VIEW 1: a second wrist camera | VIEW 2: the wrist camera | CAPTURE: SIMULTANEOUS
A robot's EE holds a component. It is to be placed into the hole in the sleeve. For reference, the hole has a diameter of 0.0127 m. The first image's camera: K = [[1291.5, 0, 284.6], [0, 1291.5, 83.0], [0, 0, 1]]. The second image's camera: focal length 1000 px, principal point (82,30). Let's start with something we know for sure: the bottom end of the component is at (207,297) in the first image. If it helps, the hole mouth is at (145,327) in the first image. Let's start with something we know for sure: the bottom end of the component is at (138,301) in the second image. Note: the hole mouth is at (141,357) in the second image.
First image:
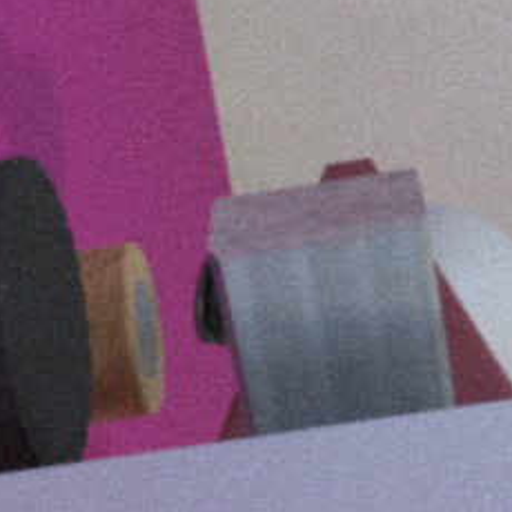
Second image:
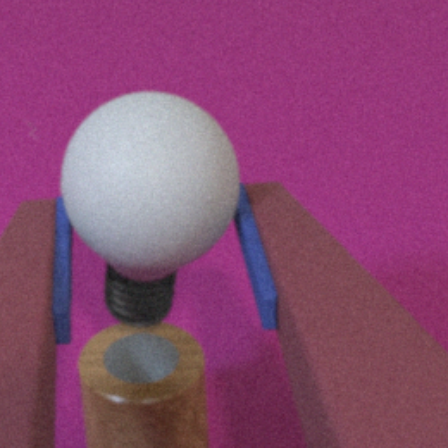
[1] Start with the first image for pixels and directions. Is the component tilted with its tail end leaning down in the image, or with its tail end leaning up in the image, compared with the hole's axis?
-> down

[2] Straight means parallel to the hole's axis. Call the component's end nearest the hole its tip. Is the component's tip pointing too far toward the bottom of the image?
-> No

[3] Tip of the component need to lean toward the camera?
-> Yes

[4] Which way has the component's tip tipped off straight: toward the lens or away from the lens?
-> Away from the lens, by 10°.

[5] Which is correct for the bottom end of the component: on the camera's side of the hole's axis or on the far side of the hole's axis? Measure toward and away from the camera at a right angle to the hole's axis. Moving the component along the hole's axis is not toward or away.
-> far side

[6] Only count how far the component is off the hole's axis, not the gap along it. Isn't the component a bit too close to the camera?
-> No

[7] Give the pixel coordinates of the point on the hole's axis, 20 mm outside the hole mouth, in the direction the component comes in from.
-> (307,302)

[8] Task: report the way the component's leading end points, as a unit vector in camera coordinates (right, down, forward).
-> [-0.97, -0.04, 0.25]

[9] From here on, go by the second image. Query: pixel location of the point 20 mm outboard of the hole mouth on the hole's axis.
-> (132,254)

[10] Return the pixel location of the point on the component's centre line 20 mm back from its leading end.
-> (146,217)

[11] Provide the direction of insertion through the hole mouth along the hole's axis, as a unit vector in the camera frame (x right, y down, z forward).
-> [0.08, 0.94, 0.34]

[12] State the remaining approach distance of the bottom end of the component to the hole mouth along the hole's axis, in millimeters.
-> 7.3 mm

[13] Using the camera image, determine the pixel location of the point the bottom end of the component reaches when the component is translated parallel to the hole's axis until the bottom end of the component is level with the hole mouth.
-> (140,336)

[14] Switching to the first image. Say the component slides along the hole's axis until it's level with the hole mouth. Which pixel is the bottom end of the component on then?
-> (150,306)

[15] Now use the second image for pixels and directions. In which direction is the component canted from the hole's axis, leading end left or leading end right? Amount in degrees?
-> 7° left

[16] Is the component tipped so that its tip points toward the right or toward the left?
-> Its tip points toward the left.
